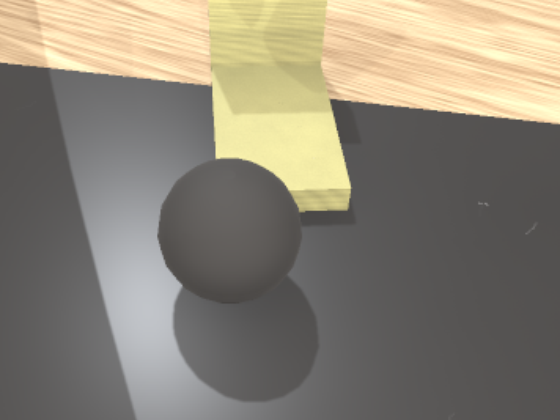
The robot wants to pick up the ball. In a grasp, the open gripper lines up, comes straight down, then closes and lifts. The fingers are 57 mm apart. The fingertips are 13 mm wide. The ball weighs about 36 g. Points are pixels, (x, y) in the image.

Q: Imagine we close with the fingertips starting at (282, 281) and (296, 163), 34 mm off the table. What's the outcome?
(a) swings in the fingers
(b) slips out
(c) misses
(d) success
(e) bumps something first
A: b
